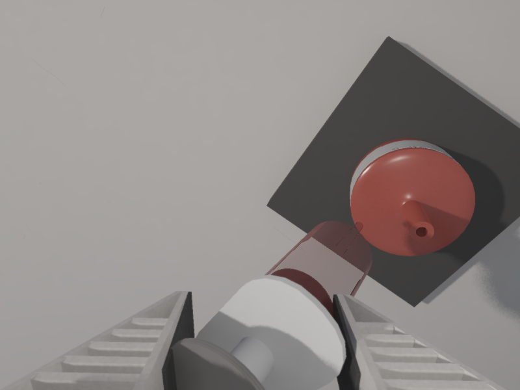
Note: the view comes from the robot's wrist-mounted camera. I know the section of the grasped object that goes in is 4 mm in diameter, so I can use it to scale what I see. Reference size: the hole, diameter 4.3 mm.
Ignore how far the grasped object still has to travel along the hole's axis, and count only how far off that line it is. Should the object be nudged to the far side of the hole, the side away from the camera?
Yes

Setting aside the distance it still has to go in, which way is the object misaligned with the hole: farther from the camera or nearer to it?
Nearer

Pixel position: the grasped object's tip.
(359, 225)

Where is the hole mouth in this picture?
(421, 231)

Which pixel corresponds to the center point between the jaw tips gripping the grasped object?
(261, 317)

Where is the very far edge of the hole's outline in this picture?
(422, 236)

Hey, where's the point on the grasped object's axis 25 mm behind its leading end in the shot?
(337, 252)

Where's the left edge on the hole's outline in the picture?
(415, 233)

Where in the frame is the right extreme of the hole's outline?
(427, 230)

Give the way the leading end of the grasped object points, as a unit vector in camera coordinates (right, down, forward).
[0.53, -0.31, 0.79]

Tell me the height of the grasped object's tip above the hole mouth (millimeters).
0.6

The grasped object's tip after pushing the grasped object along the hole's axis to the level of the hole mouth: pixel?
(359, 224)
